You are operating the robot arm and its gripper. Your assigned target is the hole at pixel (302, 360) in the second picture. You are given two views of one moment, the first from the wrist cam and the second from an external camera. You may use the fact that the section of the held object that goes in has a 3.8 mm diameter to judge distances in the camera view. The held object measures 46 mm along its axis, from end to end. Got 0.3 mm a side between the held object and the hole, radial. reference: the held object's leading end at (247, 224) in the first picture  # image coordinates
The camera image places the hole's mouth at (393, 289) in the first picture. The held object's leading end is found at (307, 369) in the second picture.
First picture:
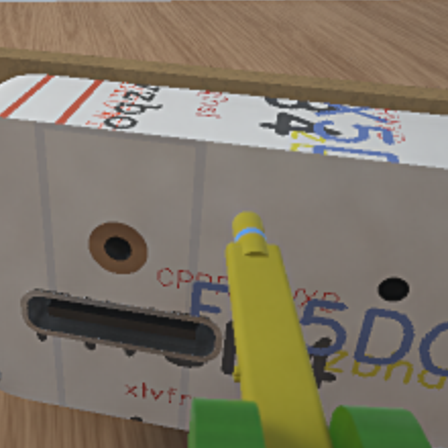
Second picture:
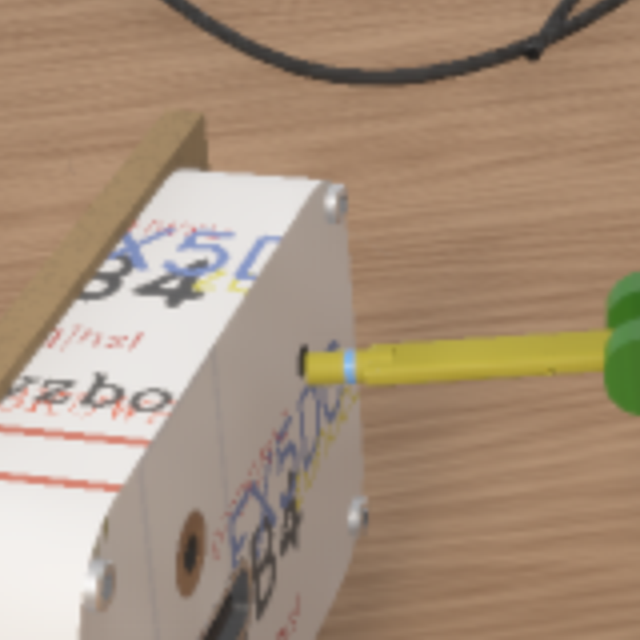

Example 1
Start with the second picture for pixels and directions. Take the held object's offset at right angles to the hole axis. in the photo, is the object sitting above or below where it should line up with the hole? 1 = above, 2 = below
2

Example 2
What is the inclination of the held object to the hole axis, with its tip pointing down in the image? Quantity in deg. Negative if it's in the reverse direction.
8

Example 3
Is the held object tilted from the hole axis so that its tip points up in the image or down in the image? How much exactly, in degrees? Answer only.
down, 8°

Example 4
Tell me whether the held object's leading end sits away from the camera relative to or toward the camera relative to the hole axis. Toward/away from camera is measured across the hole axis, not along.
toward

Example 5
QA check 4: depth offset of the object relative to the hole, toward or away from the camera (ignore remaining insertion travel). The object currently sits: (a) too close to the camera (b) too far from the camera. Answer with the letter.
a

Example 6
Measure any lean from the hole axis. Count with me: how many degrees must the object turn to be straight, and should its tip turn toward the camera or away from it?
7 degrees, away from the camera.

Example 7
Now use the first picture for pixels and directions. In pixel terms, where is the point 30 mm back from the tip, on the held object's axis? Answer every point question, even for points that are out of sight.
(278, 389)

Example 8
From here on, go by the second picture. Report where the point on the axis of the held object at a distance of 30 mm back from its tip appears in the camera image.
(565, 353)

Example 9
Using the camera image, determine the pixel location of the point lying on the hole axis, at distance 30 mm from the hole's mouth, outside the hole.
(537, 381)

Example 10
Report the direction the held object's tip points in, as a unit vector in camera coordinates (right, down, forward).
[-0.99, 0.08, 0.08]

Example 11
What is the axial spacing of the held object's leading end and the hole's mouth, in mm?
8.4 mm

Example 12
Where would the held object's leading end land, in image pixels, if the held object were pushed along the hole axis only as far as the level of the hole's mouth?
(239, 363)

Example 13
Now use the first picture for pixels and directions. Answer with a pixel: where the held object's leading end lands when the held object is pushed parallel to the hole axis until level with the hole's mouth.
(253, 193)

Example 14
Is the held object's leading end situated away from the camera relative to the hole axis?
no

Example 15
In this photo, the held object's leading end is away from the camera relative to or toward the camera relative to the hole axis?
toward
